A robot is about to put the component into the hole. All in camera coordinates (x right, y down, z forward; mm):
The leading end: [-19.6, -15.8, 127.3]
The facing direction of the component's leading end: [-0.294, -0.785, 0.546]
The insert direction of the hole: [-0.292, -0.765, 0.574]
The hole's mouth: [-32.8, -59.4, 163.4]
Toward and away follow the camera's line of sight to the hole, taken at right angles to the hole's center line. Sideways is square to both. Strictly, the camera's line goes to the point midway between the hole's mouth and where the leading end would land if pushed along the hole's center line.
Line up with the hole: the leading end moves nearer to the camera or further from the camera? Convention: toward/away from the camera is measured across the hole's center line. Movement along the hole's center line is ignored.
Further

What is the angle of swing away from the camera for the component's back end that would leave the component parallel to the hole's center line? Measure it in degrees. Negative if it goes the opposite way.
-2

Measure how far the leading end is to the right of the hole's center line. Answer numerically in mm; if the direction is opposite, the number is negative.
-3.6
